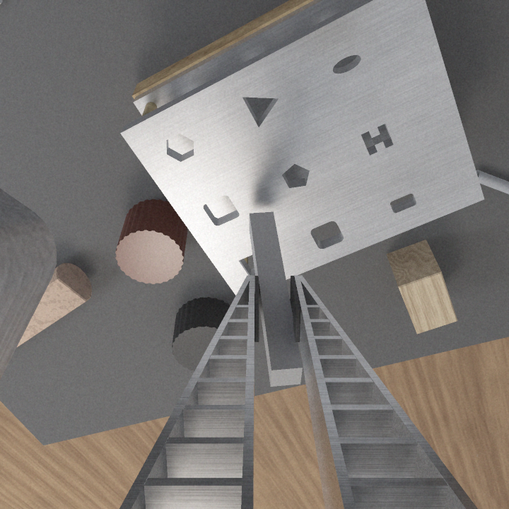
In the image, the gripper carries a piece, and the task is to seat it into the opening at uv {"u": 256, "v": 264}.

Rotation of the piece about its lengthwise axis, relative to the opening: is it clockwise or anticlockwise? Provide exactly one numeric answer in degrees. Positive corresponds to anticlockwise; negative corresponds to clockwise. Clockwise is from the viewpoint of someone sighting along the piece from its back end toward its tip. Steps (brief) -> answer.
Across its tip, its midline runs from (249, 222) to (272, 220)
Matched to the opening, that would run from (250, 226) to (271, 216)
So it's rolled about 27° clockwise
Answer: -27

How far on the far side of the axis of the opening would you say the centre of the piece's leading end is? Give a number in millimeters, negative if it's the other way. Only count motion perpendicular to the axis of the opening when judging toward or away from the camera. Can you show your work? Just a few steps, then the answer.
Tip at (261, 221), opening at (256, 264)
Gap along the axis ≈ 8.9 mm
Pushed straight in, it lands at (260, 209)
Its miss has a component of 54.9 px nearer to the camera
Scale that way ≈ 1.89 px/mm
Offset = 54.9 / 1.89 = 29.0 mm
Answer: -29.0

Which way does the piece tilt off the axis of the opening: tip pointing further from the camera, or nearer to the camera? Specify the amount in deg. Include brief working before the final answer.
Tip at (261, 221)
50 mm back along its center line: (277, 320)
If it were straight, that would be at (266, 304)
The difference has a component of 18.1 px further from the camera
At about 2.19 px/mm, that's 18.1 / 2.19 = 8.3 mm
Its back end leans asin(8.3 / 50) = 10° that way, so its tip points nearer to the camera
Answer: Nearer, 10°

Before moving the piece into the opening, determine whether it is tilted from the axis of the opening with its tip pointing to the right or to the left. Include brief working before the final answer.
Tip at (261, 221)
50 mm back along its center line: (277, 320)
If it were straight, that would be at (266, 304)
The difference has a component of 10.4 px to the right
At about 2.97 px/mm, that's 10.4 / 2.97 = 3.5 mm
Its back end leans asin(3.5 / 50) = 4° that way, so its tip points to the left
Answer: Left

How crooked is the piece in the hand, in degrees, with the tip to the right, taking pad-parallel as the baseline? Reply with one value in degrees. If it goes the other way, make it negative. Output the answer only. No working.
-6

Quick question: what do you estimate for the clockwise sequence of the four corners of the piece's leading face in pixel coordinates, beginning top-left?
(249, 213), (273, 211), (272, 229), (249, 230)

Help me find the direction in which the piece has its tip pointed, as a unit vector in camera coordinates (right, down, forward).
[-0.10, -0.72, 0.69]
